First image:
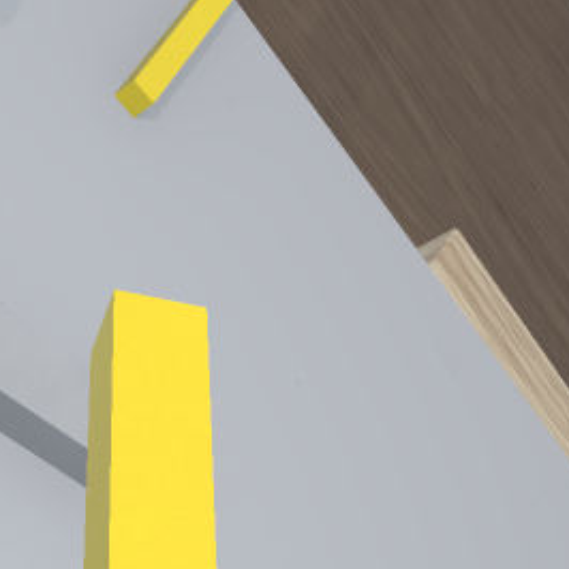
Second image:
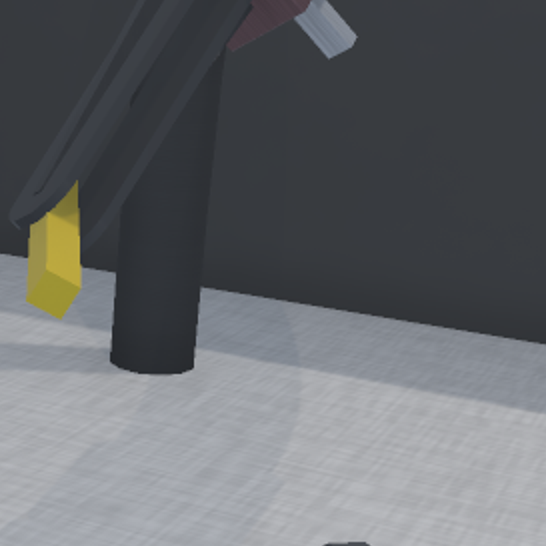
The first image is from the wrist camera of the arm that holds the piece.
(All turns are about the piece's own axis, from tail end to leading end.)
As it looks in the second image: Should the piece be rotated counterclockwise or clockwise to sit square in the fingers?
clockwise

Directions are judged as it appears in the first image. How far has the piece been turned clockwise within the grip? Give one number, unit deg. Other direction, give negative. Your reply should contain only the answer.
17
